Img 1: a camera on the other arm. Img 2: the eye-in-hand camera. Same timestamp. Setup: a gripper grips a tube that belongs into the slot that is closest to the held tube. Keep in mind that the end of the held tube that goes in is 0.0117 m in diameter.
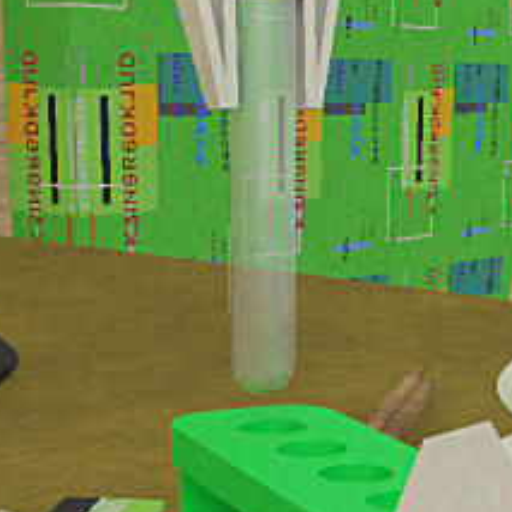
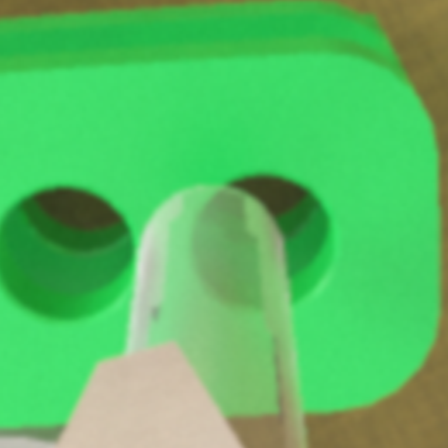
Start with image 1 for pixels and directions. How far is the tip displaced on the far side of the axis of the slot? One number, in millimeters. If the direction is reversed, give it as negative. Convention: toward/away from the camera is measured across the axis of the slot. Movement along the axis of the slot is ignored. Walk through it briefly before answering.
Image 1: tip at (262, 392), slot at (271, 425)
Image 2: tip at (212, 235), slot at (263, 244)
Let g be the gap along the axis, d the offset away from image 1's camera, and s the offset to the right in image 1
s ≈ -1.6 mm
In image 1 it looks 6.2 mm out along the axis: 0.97 g + 0.23 d = 6.2
In image 2 it looks -4.3 mm across the axis (right is positive): 0.91 d - 0.42 s = -4.3
Solving: g = 7.7 mm, d = -5.5 mm
Answer: -5.5
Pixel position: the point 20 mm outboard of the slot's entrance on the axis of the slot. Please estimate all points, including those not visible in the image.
(271, 321)
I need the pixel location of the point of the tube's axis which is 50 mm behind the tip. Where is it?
(262, 115)
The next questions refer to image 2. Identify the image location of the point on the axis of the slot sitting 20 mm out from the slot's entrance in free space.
(270, 324)
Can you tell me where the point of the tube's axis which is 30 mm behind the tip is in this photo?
(210, 372)
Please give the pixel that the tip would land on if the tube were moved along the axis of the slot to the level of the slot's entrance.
(212, 208)
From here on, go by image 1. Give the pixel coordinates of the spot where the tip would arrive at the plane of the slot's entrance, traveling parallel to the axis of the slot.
(262, 432)
